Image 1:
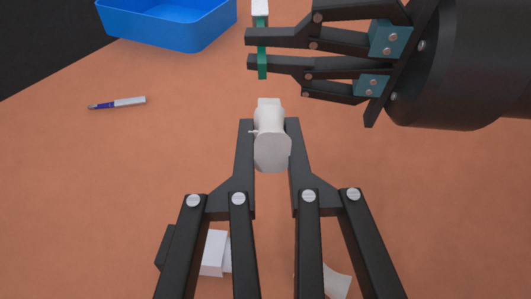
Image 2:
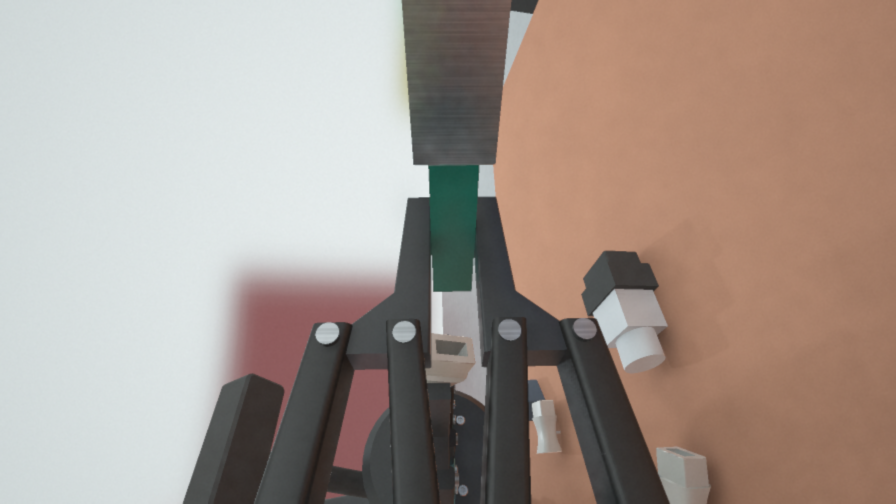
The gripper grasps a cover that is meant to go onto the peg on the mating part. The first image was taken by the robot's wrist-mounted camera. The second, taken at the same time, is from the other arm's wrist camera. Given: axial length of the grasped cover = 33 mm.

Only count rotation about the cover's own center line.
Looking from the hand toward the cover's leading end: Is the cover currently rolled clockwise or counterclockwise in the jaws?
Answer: clockwise
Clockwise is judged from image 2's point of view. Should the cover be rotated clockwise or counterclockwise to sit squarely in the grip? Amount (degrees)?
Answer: clockwise, 4 deg
